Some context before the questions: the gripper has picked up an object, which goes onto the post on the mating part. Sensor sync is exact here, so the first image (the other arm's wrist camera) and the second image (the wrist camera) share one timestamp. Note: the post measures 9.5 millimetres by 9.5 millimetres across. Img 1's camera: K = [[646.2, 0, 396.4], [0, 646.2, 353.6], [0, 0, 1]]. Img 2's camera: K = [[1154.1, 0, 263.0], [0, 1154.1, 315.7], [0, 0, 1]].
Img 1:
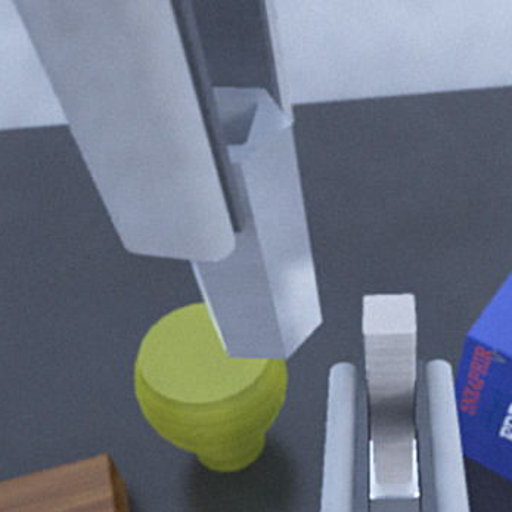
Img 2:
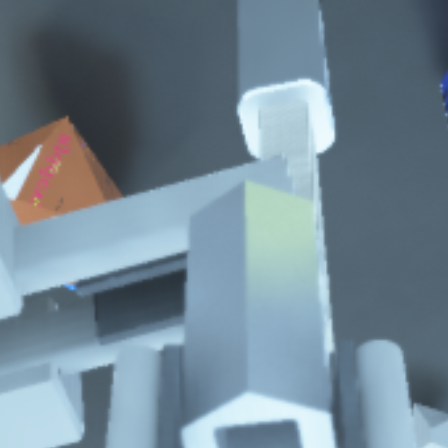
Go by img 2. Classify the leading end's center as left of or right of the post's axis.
left
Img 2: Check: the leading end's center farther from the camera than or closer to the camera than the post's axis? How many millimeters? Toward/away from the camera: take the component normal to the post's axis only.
closer, 21 mm
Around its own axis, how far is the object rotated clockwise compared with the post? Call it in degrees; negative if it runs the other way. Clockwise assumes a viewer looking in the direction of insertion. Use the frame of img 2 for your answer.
4
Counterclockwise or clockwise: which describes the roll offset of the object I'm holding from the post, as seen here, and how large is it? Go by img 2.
Clockwise, 4°.
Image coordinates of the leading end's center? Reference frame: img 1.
x=266, y=321
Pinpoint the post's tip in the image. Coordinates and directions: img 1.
x=389, y=314
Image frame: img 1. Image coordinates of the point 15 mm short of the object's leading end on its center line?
x=250, y=260
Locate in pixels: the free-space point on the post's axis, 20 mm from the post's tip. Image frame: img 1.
x=386, y=230
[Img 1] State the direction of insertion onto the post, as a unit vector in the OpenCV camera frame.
[0.01, 0.62, 0.79]
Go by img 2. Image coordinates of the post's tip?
x=299, y=335
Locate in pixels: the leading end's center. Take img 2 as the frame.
x=256, y=235
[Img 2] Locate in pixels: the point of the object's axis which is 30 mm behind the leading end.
x=259, y=389
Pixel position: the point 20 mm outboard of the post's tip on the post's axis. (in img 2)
x=305, y=432
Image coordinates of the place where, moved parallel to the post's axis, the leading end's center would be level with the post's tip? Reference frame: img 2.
x=255, y=229
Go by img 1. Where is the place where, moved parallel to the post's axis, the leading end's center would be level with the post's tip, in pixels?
x=267, y=326
